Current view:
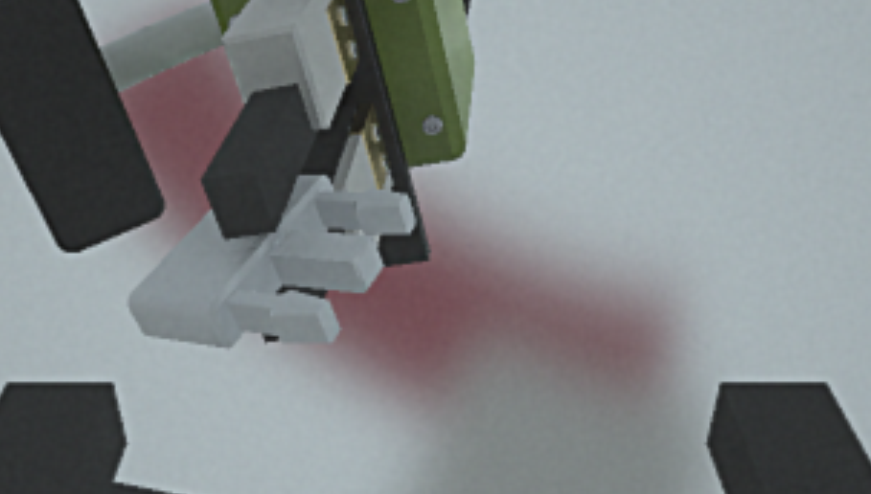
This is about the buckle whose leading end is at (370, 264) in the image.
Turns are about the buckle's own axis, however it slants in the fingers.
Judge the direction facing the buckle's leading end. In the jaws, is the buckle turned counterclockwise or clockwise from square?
Counterclockwise
